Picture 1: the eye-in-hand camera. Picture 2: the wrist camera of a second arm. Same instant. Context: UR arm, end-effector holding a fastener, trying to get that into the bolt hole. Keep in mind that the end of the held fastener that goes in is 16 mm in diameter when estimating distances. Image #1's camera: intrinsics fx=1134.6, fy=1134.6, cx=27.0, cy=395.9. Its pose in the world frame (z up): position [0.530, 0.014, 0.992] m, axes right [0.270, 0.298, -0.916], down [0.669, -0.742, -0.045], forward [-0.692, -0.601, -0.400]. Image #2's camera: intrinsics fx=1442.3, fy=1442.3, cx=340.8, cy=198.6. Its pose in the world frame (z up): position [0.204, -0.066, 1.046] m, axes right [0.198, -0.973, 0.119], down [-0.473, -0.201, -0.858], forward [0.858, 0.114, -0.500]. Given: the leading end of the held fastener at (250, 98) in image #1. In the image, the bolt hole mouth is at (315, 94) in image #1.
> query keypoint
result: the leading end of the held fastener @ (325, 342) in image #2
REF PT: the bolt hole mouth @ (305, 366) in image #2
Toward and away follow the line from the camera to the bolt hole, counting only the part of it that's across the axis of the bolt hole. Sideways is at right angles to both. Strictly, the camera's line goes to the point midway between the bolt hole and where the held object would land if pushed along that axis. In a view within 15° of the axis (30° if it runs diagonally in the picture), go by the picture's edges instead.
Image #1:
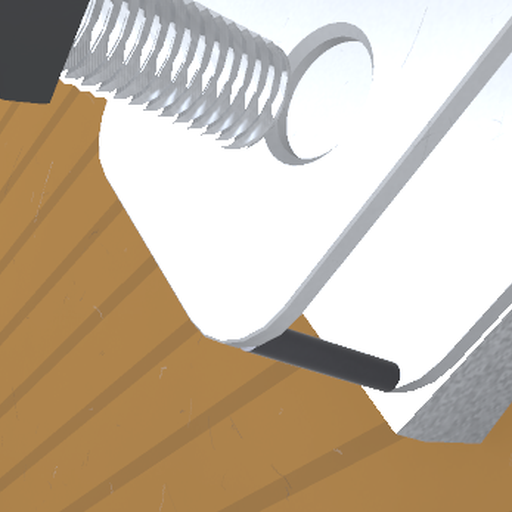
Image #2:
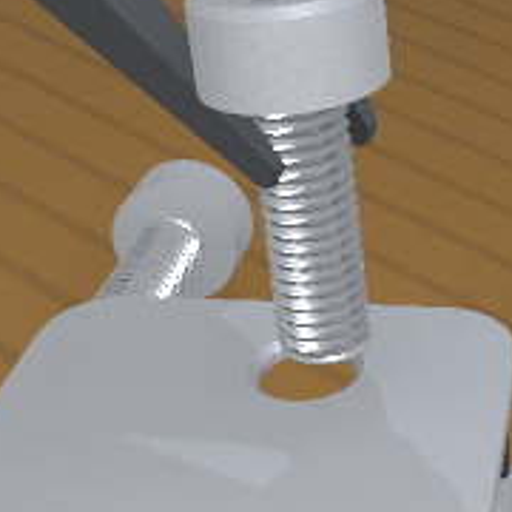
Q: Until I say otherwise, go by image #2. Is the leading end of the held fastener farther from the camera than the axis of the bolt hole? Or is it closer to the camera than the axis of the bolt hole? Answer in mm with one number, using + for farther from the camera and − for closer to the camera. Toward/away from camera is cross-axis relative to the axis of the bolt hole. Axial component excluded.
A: -4.0
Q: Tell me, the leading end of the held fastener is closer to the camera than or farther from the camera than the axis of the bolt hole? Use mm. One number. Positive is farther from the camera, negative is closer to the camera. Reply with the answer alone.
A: -4.0
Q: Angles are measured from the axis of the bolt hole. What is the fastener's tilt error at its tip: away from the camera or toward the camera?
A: The tip is off by 4.2° toward the camera.
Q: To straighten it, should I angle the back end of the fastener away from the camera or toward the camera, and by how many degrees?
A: Toward the camera, 4.2 degrees
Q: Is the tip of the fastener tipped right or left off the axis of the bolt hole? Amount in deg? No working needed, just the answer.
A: right, 0.6°
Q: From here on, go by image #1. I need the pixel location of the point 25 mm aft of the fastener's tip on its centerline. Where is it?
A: (114, 33)
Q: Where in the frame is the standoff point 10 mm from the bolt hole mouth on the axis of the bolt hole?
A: (262, 69)
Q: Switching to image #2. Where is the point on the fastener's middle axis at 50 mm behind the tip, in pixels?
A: (291, 62)
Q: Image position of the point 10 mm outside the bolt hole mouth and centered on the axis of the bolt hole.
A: (299, 317)
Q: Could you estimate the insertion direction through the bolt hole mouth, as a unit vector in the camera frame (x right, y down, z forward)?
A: [0.08, 0.88, 0.47]
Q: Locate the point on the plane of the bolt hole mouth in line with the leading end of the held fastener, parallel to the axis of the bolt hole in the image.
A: (329, 376)
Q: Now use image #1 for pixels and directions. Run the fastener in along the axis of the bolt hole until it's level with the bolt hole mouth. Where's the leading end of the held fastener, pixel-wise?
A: (286, 114)
